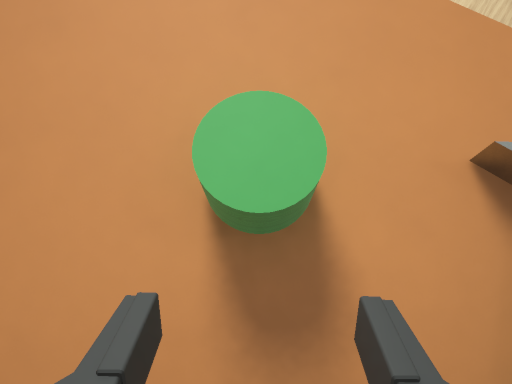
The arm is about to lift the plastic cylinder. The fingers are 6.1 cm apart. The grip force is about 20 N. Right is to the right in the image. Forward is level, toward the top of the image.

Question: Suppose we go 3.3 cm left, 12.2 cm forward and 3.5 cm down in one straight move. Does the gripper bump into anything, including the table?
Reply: Yes
